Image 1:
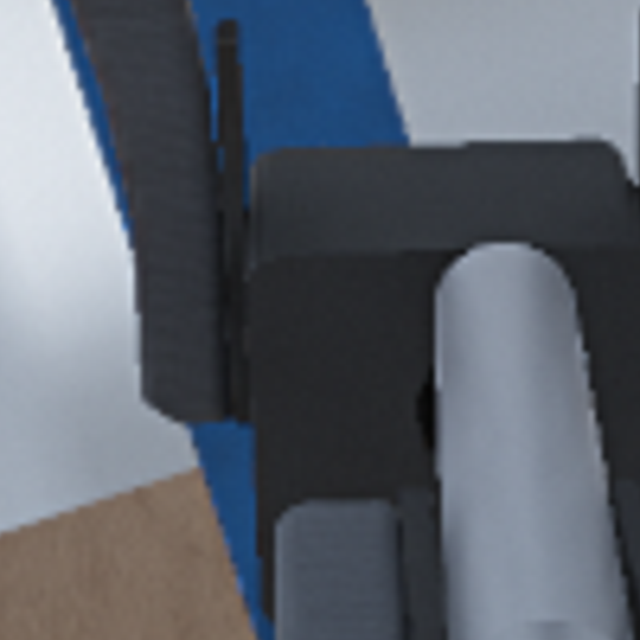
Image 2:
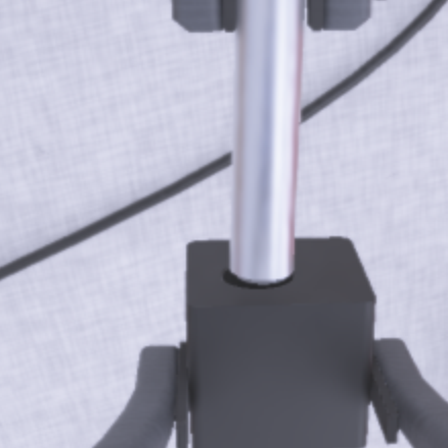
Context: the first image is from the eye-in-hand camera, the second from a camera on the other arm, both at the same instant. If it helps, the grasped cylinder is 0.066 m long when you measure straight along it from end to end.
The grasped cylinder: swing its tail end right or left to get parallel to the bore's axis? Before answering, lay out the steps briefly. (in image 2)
Tip at x=261, y=273
30 mm back along its center line: x=267, y=93
If it were straight, that would be at x=259, y=93
The difference has a component of 7.4 px right
At about 6.6 px/mm, that's 7.4 / 6.6 = 1.1 mm
Its tail end leans asin(1.1 / 30) = 2° that way, so its tip points left
Answer: Left

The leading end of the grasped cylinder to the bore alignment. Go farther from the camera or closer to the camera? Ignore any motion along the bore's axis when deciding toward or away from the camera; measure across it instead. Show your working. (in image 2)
Image 2: tip at x=261, y=273, bore at x=258, y=273
Image 1: tip at x=504, y=305, bore at x=501, y=411
Let g be the gap along the axis, d the offset away from image 2's camera, and s the offset to the right in image 2
s ≈ 0.6 mm
In image 2 it looks 0.0 mm out along the axis: 0.92 g + 0.39 d = 0.0
In image 1 it looks -7.6 mm out along the axis: 0.37 g + 0.91 d - 0.21 s = -7.6
Solving: g = 4.2 mm, d = -9.9 mm
Answer: Farther

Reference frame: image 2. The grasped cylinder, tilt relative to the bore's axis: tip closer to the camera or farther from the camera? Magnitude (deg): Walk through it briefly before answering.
If it were straight, the grasped cylinder would be seen about 67° from end-on
It's seen about 67° from end-on
Its tail end leans 67 - 67 = 0°
Answer: 0°
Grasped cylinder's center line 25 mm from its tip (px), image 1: x=517, y=430
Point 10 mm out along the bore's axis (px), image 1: x=510, y=460
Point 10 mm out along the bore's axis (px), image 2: x=257, y=220
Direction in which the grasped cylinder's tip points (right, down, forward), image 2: [-0.02, 0.89, 0.46]
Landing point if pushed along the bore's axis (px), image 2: x=261, y=297
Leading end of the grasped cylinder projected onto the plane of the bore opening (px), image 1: x=500, y=287
